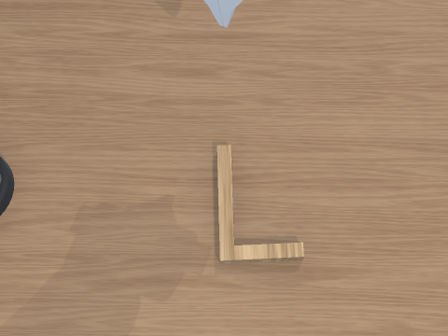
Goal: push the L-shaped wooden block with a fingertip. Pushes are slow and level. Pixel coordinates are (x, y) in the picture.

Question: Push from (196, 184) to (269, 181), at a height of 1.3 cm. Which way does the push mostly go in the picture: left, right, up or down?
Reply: right

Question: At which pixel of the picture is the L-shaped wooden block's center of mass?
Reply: (241, 220)

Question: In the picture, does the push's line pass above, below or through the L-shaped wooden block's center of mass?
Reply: Above it

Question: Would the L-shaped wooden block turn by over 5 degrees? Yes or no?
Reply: Yes
